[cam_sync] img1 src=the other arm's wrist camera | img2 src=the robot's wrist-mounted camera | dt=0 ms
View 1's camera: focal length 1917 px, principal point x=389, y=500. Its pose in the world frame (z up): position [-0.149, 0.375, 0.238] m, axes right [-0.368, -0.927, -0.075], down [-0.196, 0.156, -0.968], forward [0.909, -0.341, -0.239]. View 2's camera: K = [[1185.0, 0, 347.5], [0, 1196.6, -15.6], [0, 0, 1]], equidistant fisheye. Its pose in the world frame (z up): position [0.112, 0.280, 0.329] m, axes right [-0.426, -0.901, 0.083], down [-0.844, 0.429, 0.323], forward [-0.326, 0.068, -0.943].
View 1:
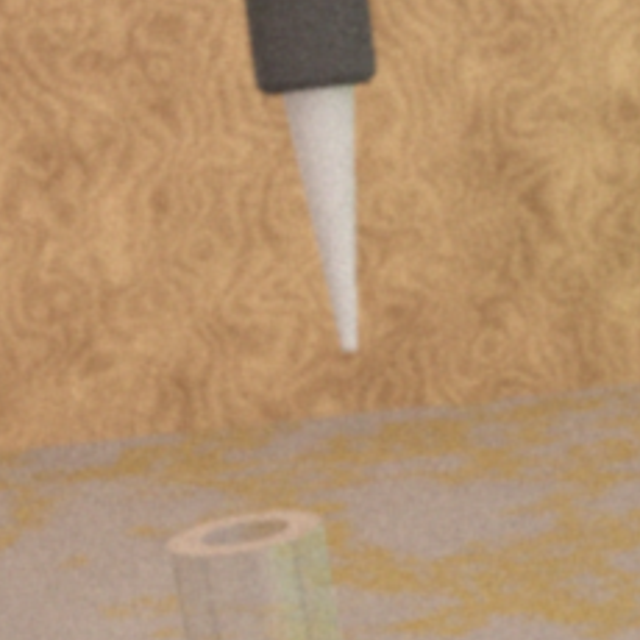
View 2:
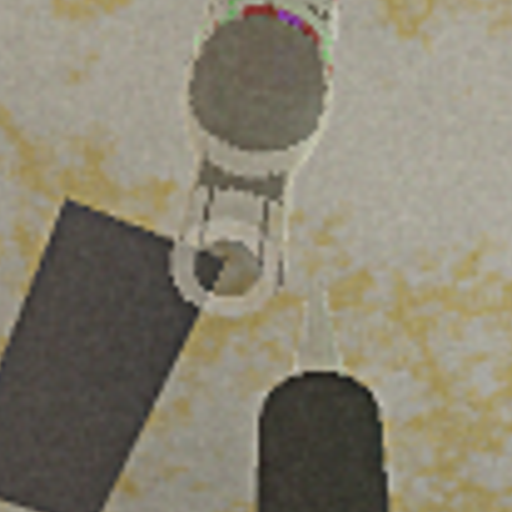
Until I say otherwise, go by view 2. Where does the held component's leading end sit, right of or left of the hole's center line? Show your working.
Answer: Tip at x=316, y=283, hole at x=227, y=268
Gap along the axis ≈ 16.0 mm
Pushed straight in, it lands at x=319, y=219
Its miss has a component of 86.1 px right
Scale that way ≈ 7.31 px/mm
Offset = 86.1 / 7.31 = 11.8 mm
Answer: right
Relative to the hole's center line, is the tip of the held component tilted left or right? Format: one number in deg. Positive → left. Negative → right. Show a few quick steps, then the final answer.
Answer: Tip at x=316, y=283
30 mm back along its center line: x=320, y=434
If it were straight, that would be at x=309, y=441
The difference has a component of 10.0 px right
At about 9.85 px/mm, that's 10.0 / 9.85 = 1.0 mm
Its tail end leans asin(1.0 / 30) = 2° that way, so its tip points left
Answer: 2
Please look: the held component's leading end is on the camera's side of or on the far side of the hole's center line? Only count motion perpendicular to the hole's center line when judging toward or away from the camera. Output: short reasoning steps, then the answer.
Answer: View 2: tip at x=316, y=283, hole at x=227, y=268
View 1: tip at x=349, y=348, hole at x=244, y=532
Let g be the gap along the axis, d the offset away from view 2's camera, and s the offset to the right in view 2
s ≈ 11.8 mm
In view 2 it looks -0.1 mm out along the axis: 0.54 g + 0.84 d - 0.06 s = -0.1
In view 1 it looks 16.8 mm out along the axis: 0.97 g - 0.22 d - 0.07 s = 16.8
Solving: g = 16.0 mm, d = -9.6 mm
Answer: camera's side
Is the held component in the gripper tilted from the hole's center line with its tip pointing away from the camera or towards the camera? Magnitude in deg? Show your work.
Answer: Tip at x=316, y=283
30 mm back along its center line: x=320, y=434
If it were straight, that would be at x=309, y=441
The difference has a component of 7.5 px towards the camera
At about 7.44 px/mm, that's 7.5 / 7.44 = 1.0 mm
Its tail end leans asin(1.0 / 30) = 2° that way, so its tip points away from the camera
Answer: away, 2°
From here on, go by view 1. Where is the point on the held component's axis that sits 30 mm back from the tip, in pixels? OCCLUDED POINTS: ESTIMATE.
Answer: x=313, y=55
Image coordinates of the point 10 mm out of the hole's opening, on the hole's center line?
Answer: x=227, y=437
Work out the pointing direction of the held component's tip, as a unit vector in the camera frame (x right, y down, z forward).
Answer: [0.12, 0.97, 0.20]
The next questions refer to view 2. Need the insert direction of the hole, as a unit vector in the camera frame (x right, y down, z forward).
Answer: [0.00, -0.32, 0.95]
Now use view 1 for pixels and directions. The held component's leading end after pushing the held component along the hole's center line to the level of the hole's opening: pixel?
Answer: x=373, y=496
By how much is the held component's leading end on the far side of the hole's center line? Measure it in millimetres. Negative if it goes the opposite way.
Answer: 6.1
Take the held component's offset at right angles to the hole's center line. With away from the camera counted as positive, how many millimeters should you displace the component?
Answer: -6.1 mm
